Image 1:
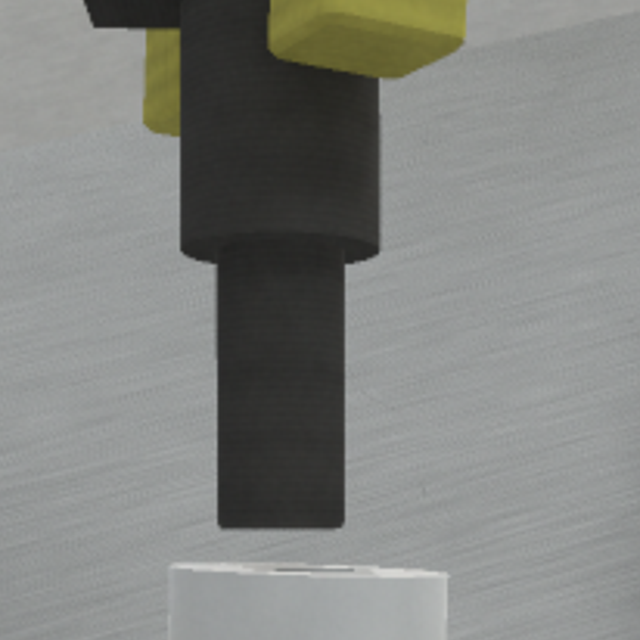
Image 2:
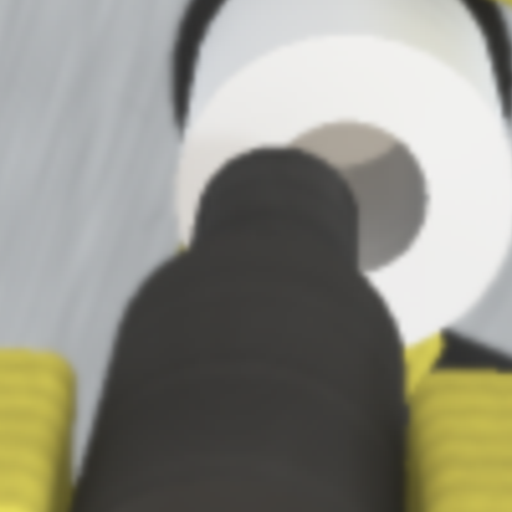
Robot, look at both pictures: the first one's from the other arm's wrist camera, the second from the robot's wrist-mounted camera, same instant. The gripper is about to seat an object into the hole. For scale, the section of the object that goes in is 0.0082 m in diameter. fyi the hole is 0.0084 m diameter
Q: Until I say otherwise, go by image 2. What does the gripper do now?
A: Move the object 3 mm right. Then slide it straight in.
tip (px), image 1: (281, 528)
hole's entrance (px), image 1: (309, 569)
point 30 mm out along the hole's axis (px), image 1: (325, 83)
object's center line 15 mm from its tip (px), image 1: (280, 294)
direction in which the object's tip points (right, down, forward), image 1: [0.00, 1.00, 0.02]
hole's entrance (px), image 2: (346, 199)
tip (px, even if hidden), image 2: (277, 219)
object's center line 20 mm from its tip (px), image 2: (256, 391)
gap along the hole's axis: 2 mm
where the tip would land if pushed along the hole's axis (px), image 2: (278, 203)
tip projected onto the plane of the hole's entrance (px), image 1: (279, 566)
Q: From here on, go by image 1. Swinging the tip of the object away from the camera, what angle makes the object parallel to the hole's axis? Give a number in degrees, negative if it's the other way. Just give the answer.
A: +1
